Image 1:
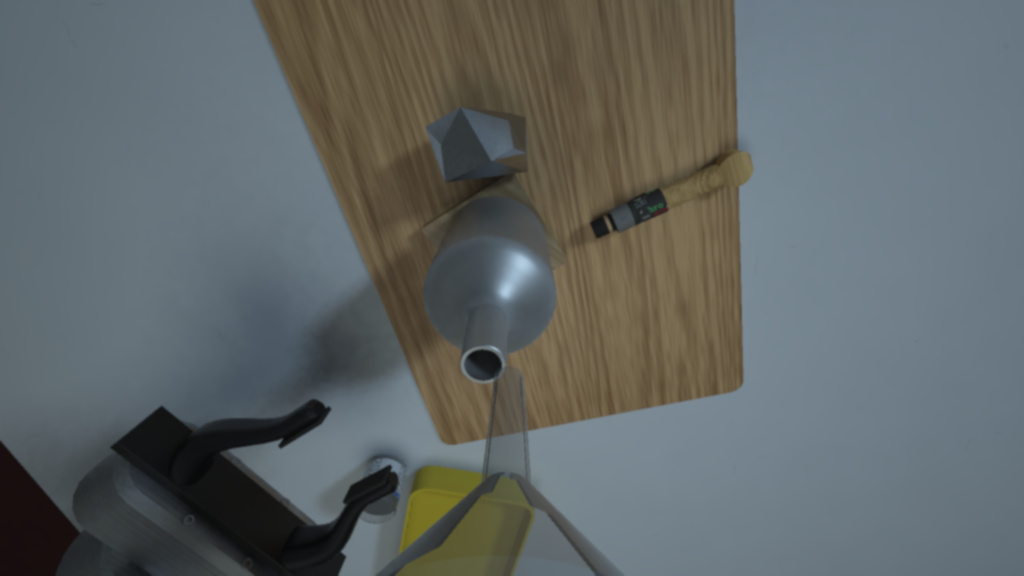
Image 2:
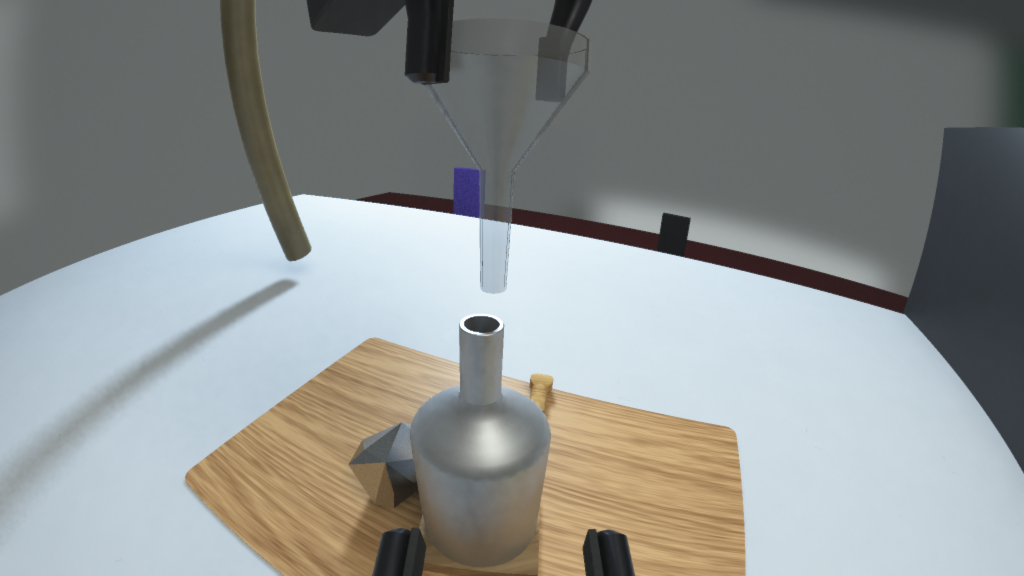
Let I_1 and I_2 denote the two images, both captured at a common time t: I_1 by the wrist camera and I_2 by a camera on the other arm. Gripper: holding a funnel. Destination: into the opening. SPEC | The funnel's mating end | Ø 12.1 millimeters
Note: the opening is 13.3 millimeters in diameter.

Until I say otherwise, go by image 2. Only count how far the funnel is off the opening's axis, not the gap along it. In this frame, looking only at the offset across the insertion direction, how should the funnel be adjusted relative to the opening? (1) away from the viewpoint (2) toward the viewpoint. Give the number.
2

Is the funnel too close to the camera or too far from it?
Too far

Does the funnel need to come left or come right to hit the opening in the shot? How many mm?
Left, 3.9 mm
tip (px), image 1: x=509, y=378
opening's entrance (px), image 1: x=483, y=365
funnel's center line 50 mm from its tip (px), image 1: x=505, y=515
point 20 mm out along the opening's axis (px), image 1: x=479, y=403
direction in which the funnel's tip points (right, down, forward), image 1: [0.01, -0.43, 0.90]
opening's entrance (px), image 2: x=481, y=323
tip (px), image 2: x=493, y=288
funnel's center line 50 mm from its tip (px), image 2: x=497, y=151
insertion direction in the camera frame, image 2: [-0.05, 0.92, 0.39]
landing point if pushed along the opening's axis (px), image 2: x=492, y=313
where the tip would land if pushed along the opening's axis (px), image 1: x=509, y=360

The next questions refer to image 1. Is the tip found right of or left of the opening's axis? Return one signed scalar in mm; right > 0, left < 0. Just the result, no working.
+9.0

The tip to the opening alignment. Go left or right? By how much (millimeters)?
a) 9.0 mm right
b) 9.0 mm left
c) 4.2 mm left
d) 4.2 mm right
b
